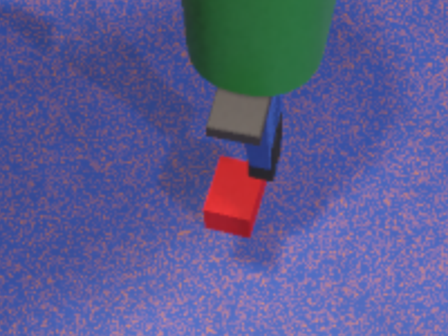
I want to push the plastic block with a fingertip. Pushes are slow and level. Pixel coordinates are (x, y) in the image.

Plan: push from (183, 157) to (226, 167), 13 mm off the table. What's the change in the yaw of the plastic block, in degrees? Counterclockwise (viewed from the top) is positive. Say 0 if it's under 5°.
-15
